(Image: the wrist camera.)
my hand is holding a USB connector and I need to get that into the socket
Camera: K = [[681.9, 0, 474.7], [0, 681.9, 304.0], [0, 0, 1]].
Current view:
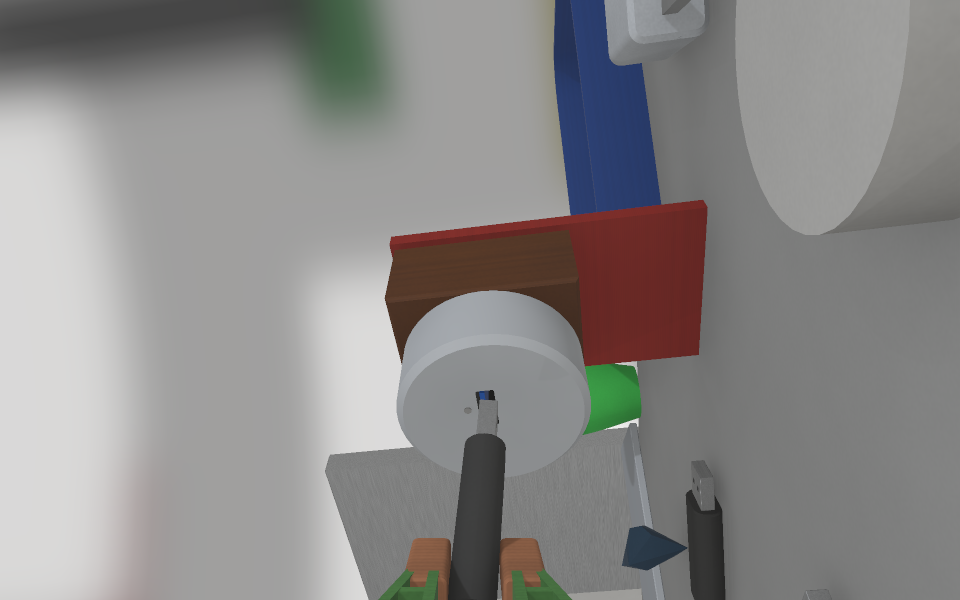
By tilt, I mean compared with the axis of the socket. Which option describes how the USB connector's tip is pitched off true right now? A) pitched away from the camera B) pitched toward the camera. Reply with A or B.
B
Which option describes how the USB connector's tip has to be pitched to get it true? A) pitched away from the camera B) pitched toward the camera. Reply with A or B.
A
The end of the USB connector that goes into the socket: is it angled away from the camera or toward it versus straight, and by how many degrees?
Toward the camera, 7°
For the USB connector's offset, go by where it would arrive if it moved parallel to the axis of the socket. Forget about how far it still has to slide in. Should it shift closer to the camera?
No
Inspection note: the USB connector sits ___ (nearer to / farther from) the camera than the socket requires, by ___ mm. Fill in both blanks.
Nearer to, 6.2 mm
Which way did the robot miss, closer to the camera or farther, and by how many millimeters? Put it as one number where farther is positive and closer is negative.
-6.2 mm
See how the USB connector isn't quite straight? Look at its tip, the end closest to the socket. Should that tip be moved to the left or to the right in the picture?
Left
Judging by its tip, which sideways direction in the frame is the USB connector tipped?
Right
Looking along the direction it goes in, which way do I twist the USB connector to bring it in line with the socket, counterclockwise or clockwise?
Twist it 8° counterclockwise.
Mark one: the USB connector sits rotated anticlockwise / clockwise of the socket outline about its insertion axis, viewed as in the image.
clockwise
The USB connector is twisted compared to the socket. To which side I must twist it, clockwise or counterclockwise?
Counterclockwise
